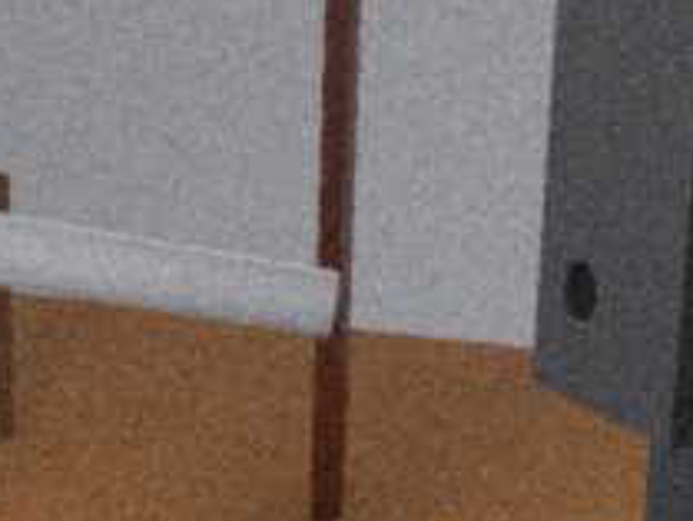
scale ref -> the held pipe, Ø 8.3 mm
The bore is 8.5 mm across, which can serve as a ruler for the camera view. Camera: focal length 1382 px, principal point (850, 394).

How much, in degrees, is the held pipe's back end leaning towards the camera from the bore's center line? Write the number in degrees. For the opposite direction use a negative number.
-16

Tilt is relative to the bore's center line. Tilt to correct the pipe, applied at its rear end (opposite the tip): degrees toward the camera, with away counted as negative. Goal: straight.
16°

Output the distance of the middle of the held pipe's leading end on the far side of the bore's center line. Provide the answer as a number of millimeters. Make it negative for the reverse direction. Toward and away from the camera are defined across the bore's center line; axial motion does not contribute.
4.7

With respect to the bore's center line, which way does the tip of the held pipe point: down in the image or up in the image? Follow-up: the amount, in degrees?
11° down

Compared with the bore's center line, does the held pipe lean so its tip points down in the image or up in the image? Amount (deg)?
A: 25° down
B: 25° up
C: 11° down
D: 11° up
C

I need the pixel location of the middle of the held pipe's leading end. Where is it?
(332, 304)

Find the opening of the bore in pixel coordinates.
(579, 292)

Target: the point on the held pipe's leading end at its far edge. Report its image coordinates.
(329, 306)

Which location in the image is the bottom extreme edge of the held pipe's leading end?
(327, 337)

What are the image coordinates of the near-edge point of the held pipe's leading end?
(335, 303)

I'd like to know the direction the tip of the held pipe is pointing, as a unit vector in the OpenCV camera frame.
[0.89, 0.15, 0.43]

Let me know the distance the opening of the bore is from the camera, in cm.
19.6 cm

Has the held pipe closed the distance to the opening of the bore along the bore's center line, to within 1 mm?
no

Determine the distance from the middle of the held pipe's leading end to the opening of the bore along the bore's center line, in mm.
32.6

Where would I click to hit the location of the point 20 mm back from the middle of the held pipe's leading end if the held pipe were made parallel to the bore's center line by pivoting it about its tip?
(161, 308)

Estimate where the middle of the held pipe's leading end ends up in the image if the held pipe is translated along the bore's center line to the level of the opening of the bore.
(562, 300)
